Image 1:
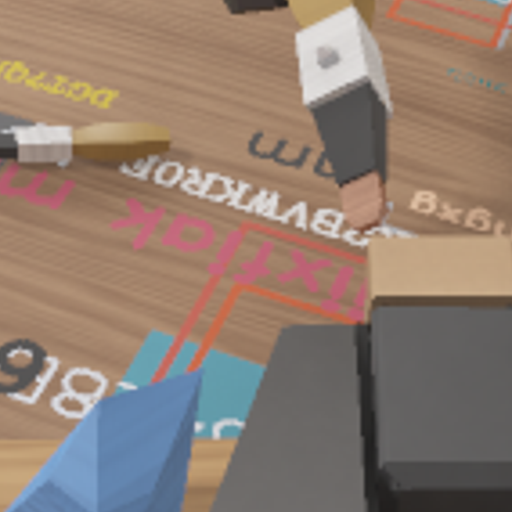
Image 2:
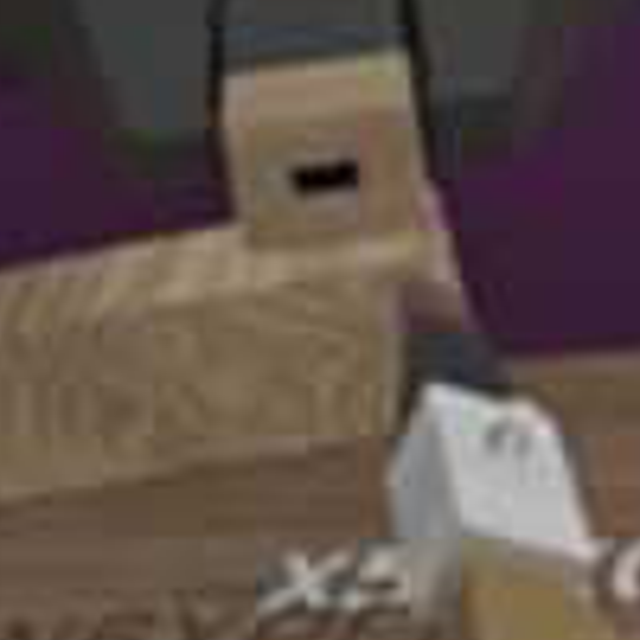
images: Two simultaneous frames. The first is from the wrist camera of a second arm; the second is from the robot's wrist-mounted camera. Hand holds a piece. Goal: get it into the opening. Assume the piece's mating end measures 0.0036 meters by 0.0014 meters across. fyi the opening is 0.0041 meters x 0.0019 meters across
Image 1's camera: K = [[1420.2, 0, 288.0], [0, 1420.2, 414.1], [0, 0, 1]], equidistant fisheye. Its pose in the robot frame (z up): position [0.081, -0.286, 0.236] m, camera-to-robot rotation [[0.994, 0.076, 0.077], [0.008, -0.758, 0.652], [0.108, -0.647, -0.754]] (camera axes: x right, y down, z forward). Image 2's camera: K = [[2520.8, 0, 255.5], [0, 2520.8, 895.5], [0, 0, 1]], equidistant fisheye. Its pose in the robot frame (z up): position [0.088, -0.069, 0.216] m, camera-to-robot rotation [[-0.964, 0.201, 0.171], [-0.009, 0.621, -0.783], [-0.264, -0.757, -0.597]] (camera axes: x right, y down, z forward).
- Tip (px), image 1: (368, 227)
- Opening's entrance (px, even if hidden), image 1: (437, 277)
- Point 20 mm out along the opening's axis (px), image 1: (420, 126)
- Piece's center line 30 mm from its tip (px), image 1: (337, 43)
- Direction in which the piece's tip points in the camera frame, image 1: [0.06, 0.72, -0.69]
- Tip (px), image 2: (425, 286)
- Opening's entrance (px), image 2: (326, 178)
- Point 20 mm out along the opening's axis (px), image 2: (335, 333)
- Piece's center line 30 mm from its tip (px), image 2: (504, 585)
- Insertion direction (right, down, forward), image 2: [0.00, -0.65, 0.76]
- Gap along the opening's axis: 9.7 mm
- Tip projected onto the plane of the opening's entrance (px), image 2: (416, 214)
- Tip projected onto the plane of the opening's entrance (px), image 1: (373, 305)
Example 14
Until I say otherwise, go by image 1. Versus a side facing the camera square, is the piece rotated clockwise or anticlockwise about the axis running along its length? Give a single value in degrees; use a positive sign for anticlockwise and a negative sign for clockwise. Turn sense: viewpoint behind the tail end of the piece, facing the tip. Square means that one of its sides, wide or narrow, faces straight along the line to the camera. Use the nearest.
-19
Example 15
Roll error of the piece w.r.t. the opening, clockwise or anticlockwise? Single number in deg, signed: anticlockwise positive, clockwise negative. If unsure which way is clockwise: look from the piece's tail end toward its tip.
-28
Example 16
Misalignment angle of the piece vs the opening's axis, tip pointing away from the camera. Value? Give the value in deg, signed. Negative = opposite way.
-1
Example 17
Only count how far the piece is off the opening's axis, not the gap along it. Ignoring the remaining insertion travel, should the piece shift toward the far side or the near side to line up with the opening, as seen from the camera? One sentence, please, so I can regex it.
It should shift toward the near side.
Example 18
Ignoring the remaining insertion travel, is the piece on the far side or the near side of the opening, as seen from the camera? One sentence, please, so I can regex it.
It is on the far side.
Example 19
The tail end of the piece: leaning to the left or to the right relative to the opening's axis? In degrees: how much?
Left, 4 degrees
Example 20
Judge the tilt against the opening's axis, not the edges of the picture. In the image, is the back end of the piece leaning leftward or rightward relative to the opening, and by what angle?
Leftward, 4°
